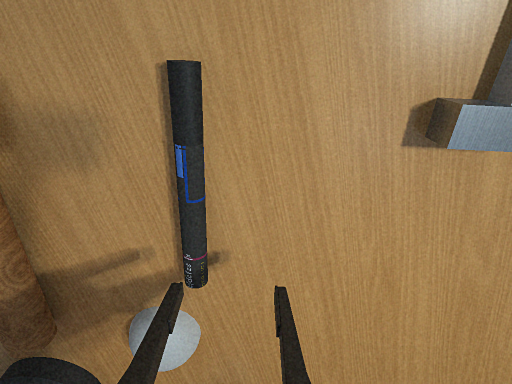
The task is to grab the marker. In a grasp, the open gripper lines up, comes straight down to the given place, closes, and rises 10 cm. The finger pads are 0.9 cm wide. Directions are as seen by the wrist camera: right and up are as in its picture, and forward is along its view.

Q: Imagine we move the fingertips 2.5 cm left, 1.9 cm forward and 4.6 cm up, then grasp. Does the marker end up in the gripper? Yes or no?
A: No

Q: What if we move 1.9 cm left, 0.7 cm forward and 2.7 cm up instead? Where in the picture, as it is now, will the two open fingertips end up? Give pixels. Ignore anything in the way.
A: [150, 232] and [237, 235]

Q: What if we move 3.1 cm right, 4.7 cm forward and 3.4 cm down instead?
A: [247, 314] and [315, 317]

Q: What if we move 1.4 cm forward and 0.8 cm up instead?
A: [189, 265] and [272, 268]

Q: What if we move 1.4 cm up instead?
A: [183, 260] and [274, 264]

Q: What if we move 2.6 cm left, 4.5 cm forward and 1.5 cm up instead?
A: [162, 242] and [231, 245]
